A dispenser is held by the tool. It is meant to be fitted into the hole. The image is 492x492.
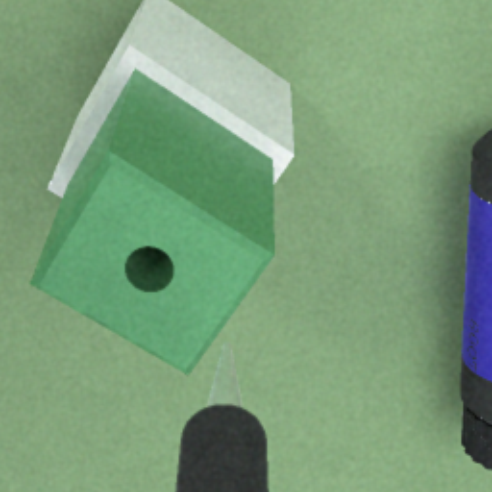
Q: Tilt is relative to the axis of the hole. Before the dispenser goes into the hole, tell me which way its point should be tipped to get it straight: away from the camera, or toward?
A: Toward

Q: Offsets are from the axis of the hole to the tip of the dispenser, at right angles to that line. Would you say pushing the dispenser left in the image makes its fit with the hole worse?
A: No

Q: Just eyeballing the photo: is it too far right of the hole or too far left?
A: It's too far right.

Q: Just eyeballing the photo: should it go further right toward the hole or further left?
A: It should go further left.

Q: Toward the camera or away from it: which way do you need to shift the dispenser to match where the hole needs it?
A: Toward
